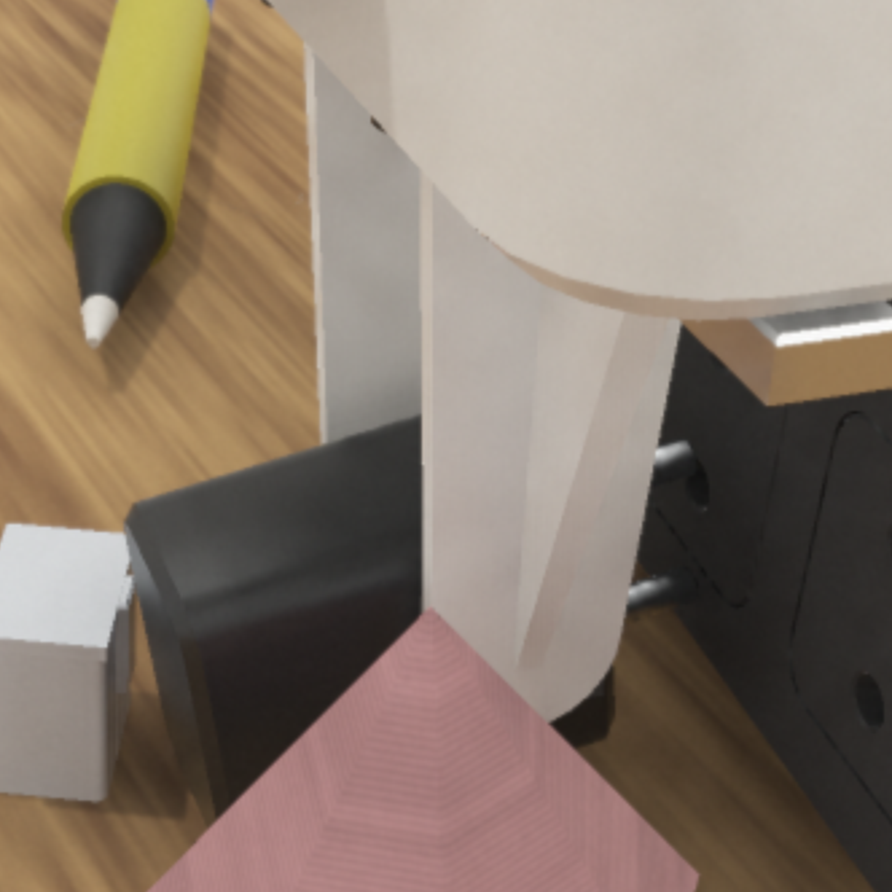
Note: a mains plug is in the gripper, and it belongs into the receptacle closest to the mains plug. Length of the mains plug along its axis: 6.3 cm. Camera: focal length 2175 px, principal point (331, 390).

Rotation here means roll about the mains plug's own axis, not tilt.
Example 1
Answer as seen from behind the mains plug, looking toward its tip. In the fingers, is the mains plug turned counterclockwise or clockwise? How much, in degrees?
Clockwise, 4°
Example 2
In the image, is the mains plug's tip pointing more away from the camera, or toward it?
Away
